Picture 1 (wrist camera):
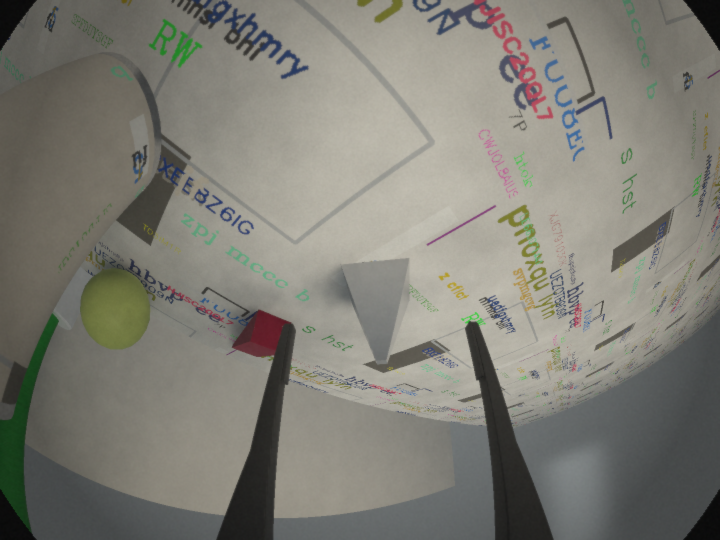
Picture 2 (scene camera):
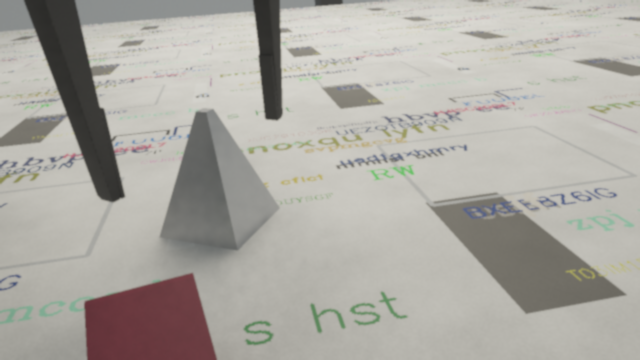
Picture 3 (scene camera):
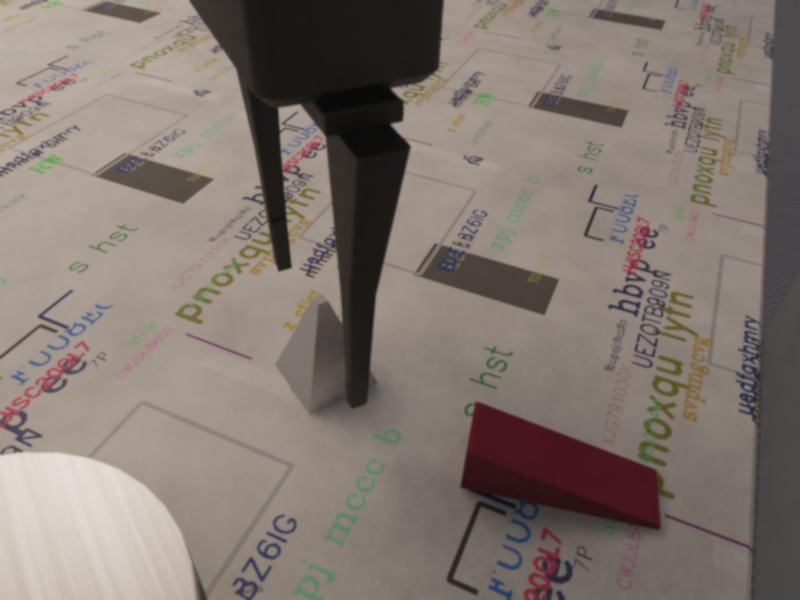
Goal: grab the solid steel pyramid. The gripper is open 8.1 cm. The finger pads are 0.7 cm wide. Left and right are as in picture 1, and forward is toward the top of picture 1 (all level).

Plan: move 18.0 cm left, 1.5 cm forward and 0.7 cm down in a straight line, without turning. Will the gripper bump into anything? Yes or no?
Yes
